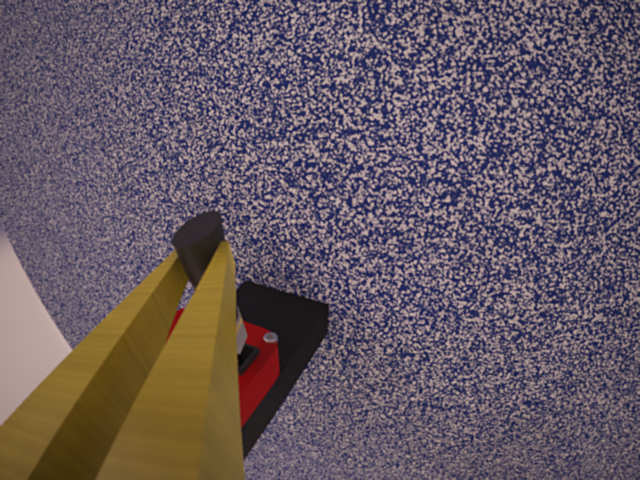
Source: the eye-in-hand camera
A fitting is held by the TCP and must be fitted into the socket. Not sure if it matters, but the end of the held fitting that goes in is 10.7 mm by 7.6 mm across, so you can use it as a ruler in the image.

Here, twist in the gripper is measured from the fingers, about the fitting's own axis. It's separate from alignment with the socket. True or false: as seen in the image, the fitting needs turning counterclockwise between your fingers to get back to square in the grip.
True

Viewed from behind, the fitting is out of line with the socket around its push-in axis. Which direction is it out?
Counterclockwise

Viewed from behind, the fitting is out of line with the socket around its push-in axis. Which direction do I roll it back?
Clockwise

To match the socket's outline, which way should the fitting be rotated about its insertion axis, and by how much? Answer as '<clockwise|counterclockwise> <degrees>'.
clockwise 15

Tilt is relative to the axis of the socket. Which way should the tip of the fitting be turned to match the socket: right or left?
Left

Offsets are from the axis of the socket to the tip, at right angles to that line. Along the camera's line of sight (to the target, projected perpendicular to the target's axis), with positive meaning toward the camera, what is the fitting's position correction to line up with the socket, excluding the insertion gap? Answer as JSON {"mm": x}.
{"mm": -2.2}

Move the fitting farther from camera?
Yes
